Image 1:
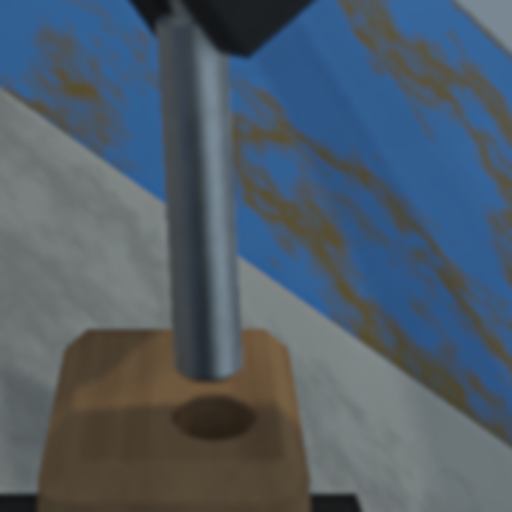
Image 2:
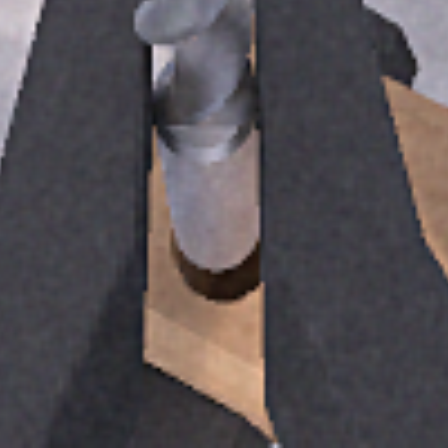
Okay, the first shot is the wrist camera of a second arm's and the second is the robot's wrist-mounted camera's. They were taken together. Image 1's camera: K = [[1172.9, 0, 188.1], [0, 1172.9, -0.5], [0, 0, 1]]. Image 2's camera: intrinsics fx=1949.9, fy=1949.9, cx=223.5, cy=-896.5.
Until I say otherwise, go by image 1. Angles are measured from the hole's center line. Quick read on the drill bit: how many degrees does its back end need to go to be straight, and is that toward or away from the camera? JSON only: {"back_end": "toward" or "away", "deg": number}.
{"back_end": "toward", "deg": 7}
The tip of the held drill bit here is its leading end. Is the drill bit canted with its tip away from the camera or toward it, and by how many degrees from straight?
Tip toward the camera, 7°
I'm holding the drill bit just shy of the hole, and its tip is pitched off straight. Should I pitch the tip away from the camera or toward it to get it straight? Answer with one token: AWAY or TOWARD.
AWAY
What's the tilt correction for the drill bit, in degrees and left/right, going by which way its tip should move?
3° left
